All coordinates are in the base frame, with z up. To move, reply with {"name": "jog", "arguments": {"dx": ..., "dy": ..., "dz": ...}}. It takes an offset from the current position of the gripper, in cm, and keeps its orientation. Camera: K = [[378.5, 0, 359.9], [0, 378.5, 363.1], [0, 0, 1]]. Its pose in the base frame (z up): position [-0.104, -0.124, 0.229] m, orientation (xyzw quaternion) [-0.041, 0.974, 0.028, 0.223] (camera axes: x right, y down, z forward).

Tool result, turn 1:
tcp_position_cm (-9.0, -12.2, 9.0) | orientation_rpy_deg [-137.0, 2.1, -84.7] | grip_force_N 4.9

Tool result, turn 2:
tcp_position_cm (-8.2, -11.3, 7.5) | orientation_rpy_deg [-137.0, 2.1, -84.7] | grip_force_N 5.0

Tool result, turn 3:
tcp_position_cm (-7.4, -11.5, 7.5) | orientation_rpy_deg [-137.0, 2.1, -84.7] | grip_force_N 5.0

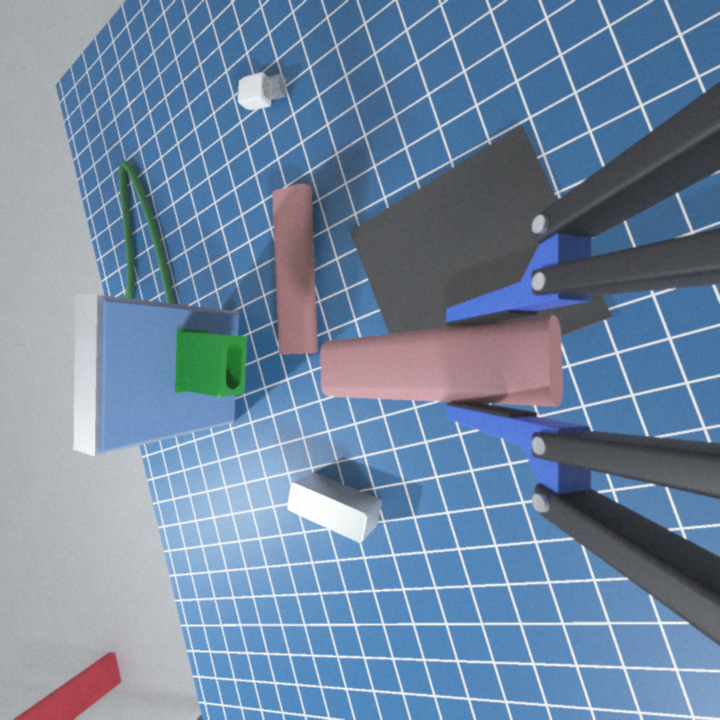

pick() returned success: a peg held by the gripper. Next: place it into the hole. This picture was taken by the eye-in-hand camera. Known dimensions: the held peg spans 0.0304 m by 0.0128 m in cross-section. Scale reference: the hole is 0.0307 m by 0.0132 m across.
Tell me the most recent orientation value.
[-137.0, 2.1, -84.7]
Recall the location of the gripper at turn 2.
(-8.2, -11.3, 7.5)
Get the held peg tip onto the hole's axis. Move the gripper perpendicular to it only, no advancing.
{"name": "jog", "arguments": {"dx": 0.0, "dy": 0.6, "dz": -0.6}}
